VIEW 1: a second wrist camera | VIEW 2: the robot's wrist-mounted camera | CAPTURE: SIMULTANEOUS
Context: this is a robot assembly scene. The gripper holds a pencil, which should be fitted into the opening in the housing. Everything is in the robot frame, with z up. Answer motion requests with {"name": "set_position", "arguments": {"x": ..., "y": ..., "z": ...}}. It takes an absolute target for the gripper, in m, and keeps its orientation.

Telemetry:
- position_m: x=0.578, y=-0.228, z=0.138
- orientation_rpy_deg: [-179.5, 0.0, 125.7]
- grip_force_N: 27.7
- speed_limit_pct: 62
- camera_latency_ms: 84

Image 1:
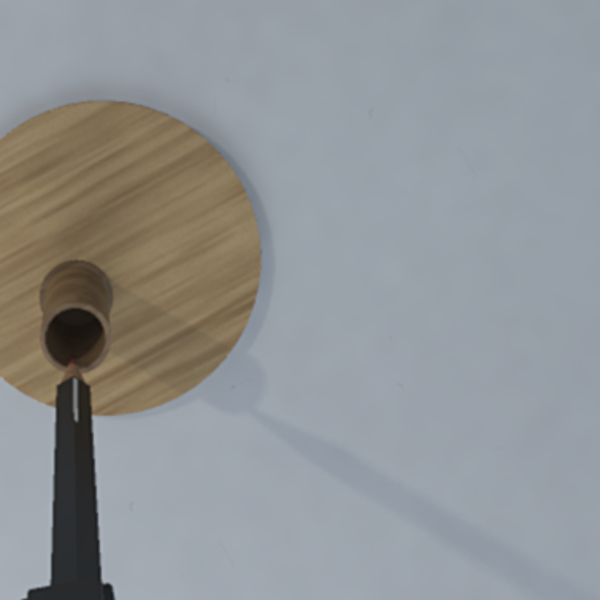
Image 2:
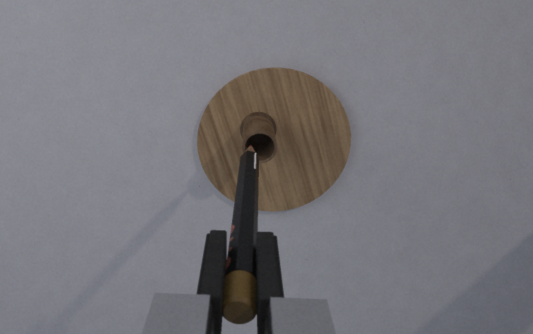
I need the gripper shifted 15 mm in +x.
{"name": "set_position", "arguments": {"x": 0.593, "y": -0.228, "z": 0.138}}
